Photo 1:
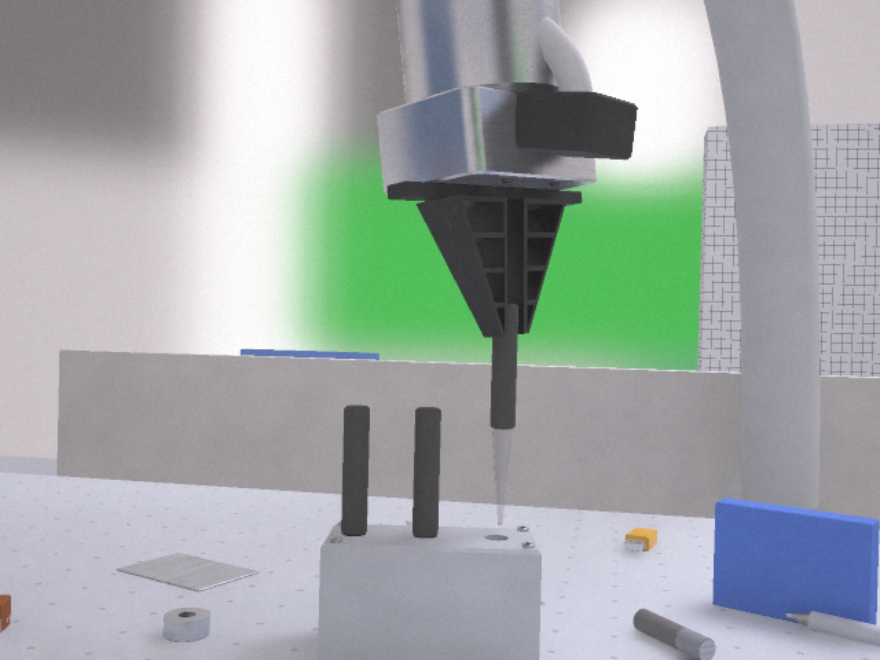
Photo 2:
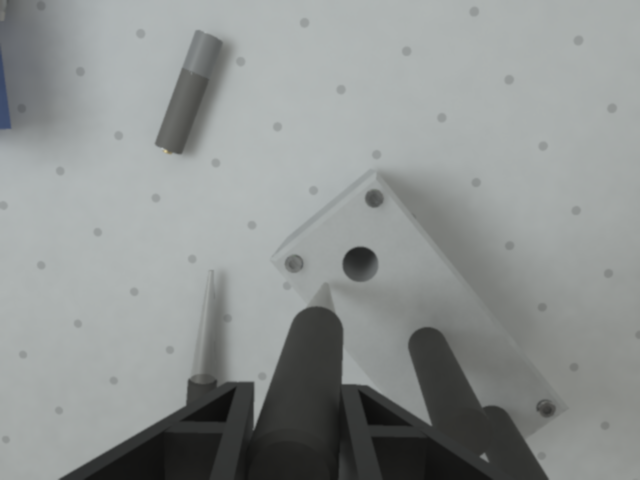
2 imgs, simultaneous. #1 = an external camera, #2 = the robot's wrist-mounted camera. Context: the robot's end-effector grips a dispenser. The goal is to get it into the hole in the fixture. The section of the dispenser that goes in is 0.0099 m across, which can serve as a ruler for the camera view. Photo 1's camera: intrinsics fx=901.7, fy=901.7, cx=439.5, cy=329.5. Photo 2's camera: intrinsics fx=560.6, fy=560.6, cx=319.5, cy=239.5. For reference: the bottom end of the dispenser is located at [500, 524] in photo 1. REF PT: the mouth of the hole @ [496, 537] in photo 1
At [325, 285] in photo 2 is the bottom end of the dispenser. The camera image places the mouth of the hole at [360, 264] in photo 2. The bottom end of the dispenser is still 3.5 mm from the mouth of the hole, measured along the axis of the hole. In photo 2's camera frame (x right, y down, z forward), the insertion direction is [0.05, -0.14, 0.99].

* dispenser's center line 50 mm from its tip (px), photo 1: [503, 414]
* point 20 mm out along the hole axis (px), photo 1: [497, 492]
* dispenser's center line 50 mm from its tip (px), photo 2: [315, 340]
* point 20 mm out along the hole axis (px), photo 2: [361, 278]
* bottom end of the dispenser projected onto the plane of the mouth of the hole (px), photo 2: [325, 282]
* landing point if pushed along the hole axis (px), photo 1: [500, 531]
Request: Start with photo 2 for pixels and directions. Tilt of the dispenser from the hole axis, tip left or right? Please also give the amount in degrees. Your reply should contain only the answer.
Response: 0 deg
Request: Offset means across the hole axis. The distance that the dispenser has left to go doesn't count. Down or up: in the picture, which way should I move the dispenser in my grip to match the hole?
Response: up
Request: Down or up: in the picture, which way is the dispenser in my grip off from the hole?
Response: down
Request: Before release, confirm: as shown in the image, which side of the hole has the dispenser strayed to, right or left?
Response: Left
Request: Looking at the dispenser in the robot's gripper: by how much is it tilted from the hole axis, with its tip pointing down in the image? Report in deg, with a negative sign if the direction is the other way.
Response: 0
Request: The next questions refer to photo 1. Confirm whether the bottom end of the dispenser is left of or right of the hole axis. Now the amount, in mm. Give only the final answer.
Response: right, 1.5 mm
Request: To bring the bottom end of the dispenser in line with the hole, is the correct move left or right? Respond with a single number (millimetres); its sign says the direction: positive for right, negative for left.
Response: -1.5
